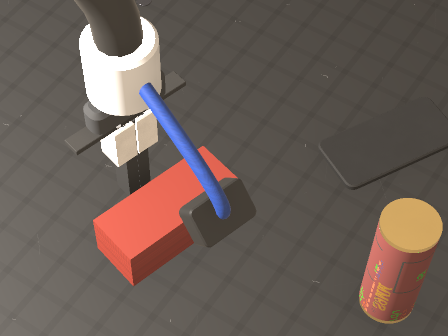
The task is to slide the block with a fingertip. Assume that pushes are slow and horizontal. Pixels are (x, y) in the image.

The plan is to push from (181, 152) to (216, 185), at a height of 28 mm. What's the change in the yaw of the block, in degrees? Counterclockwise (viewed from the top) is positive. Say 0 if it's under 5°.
-28
